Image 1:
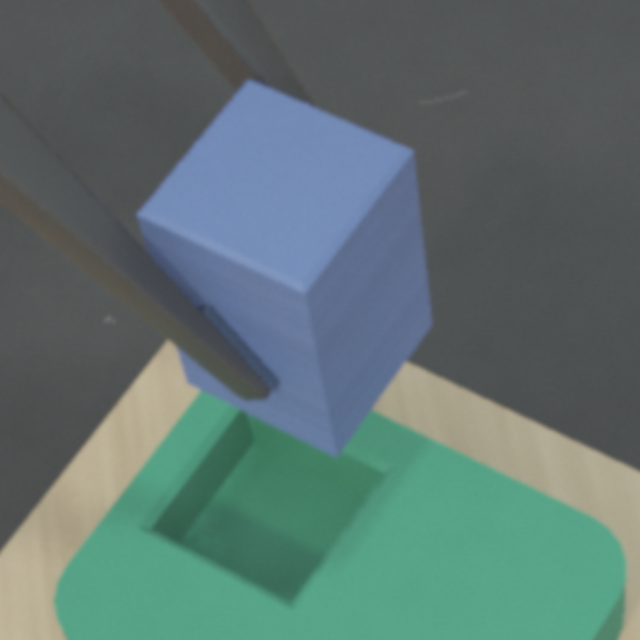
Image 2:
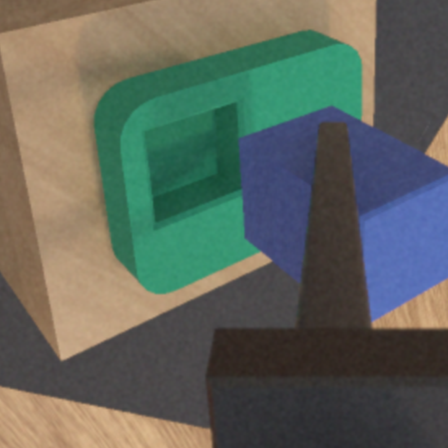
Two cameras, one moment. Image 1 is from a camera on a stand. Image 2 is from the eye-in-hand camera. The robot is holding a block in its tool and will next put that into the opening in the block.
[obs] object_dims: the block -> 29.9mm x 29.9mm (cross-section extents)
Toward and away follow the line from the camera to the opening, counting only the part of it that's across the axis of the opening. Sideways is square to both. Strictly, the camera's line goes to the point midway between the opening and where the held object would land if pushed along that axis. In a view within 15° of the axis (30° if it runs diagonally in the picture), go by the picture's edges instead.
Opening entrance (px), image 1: [266, 496]
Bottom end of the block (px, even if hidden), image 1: [310, 357]
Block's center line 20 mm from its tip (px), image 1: [296, 286]
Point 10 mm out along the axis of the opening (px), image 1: [259, 468]
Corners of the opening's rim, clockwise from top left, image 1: [243, 399], [383, 468], [290, 599], [148, 525]
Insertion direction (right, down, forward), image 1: [0.06, 0.50, 0.86]
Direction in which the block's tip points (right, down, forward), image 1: [0.06, 0.50, 0.86]
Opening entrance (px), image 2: [198, 163]
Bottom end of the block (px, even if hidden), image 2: [286, 169]
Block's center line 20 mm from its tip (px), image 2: [333, 200]
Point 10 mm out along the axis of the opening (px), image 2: [216, 176]
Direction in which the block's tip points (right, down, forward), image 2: [-0.63, -0.33, 0.71]
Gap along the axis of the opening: 35.7 mm
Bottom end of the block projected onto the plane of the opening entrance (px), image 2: [216, 123]
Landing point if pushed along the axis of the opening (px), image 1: [332, 466]
